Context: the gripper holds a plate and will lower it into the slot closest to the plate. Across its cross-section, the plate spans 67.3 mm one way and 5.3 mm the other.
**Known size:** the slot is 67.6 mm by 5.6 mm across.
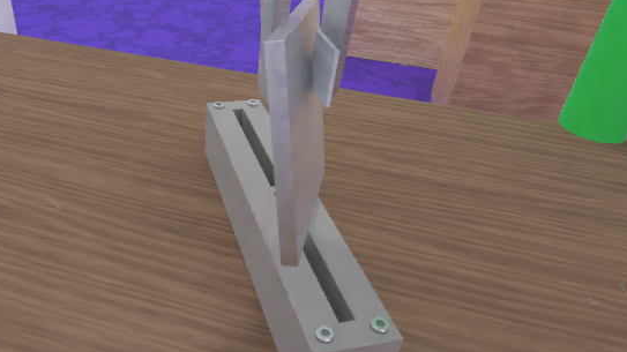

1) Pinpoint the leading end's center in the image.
(305, 211)
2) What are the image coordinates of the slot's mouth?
(309, 247)
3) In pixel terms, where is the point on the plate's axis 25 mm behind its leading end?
(302, 148)
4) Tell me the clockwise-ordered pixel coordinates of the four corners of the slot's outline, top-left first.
(274, 192), (287, 191), (355, 319), (339, 321)
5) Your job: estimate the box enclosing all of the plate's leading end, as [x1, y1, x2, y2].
[281, 171, 324, 267]
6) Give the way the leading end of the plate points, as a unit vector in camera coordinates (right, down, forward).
[0.11, 0.89, 0.44]
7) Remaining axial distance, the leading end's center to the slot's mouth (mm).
11 mm
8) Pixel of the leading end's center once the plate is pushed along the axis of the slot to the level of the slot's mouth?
(302, 234)
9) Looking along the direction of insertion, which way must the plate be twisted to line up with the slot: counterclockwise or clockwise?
counterclockwise
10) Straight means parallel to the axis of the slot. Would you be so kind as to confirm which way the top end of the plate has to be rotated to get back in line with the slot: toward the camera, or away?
Toward
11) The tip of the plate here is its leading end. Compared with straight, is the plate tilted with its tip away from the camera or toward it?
It's tilted with its tip toward the camera.
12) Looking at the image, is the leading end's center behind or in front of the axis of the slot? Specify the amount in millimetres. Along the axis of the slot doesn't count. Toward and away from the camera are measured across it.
Behind, 6 mm
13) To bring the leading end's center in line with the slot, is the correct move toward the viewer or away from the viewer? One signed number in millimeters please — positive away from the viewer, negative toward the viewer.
-6
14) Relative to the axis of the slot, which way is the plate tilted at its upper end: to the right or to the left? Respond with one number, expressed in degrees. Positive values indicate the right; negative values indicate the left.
-11
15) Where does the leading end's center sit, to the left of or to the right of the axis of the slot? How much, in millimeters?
Left, 3 mm
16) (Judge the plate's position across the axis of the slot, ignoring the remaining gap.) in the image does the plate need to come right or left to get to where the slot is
right
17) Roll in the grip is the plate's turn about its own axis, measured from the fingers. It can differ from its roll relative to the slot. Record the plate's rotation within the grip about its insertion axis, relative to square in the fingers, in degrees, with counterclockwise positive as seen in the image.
-30°
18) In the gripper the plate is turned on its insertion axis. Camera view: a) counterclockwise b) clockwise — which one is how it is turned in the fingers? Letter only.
b
